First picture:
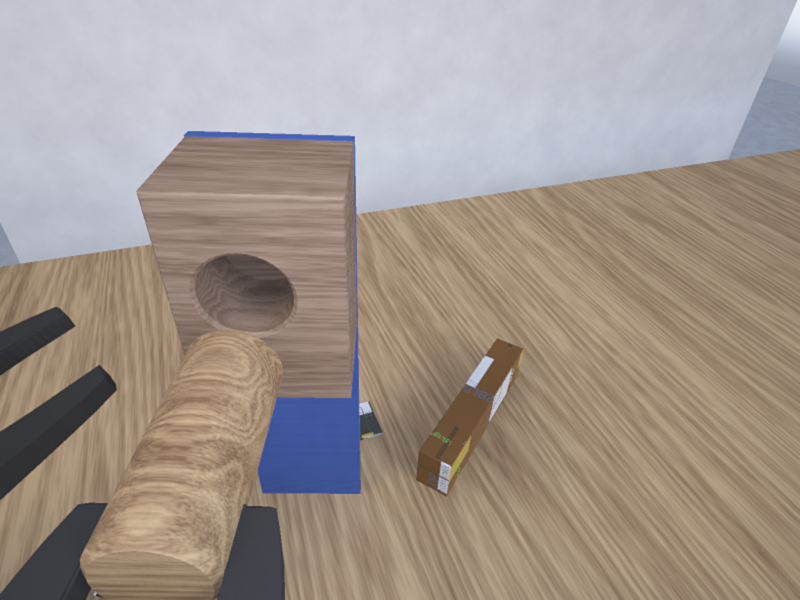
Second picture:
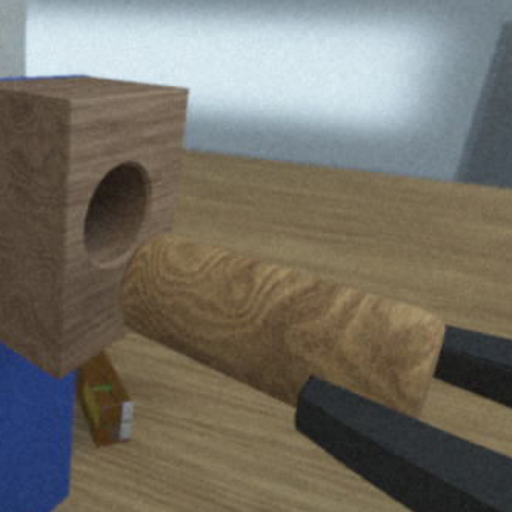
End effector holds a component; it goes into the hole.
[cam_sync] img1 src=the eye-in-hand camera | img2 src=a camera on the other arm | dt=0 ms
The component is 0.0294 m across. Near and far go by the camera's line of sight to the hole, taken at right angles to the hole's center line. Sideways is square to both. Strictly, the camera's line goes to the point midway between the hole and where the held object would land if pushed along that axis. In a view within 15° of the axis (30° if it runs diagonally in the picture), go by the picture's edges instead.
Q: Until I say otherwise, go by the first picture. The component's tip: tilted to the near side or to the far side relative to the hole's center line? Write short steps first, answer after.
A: Tip at (236, 363)
50 mm back along its center line: (180, 508)
If it were straight, that would be at (186, 513)
The difference has a component of 3.9 px to the near side
At about 2.3 px/mm, that's 3.9 / 2.3 = 1.7 mm
Its back end leans asin(1.7 / 50) = 2° that way, so its tip points to the far side
Answer: Far side

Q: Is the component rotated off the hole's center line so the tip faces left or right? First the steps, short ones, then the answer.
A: Tip at (236, 363)
50 mm back along its center line: (180, 508)
If it were straight, that would be at (186, 513)
The difference has a component of 6.9 px left
At about 4.47 px/mm, that's 6.9 / 4.47 = 1.5 mm
Its back end leans asin(1.5 / 50) = 2° that way, so its tip points right
Answer: Right

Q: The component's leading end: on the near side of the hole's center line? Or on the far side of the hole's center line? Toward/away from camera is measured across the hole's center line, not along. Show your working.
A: The first picture: tip at (236, 363), hole at (244, 298)
The second picture: tip at (147, 280), hole at (120, 215)
Let g be the gap along the axis, d the offset away from the first picture's camera, and s the offset to the right in the first picture
s ≈ 4.3 mm
In the first picture it looks 19.8 mm out along the axis: 0.64 g + 0.77 d - 0.02 s = 19.8
In the second picture it looks 15.3 mm across the axis (down is positive): 1.0 d - 0.04 s = 15.3
Solving: g = 12.5 mm, d = 15.5 mm
Answer: Far side

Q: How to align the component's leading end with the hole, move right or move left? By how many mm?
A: Left, 4.3 mm

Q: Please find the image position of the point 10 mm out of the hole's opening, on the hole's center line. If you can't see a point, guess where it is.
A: (236, 318)

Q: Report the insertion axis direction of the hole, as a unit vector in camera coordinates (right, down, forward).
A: [-0.01, -0.61, 0.79]

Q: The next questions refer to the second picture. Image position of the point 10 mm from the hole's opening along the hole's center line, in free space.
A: (148, 225)

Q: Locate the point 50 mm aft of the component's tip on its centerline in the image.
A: (332, 351)

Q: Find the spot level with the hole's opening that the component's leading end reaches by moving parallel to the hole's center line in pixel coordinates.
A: (112, 266)

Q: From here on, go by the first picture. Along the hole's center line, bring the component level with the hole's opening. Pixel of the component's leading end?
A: (245, 336)

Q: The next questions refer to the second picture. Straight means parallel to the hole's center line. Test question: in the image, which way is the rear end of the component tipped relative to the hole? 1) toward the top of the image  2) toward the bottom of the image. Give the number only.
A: 1

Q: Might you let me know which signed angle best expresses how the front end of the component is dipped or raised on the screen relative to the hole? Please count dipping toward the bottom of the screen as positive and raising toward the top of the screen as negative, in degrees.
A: +2°

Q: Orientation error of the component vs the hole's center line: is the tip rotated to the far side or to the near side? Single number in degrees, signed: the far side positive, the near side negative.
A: 2

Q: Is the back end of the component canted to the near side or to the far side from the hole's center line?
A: Near side
